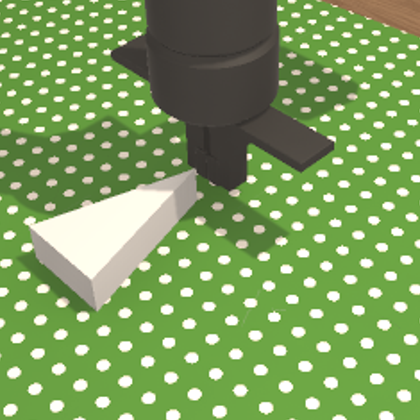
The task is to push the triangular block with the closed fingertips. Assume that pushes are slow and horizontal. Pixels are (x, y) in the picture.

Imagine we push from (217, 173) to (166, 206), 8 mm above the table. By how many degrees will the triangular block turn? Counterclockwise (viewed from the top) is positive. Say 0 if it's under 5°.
0
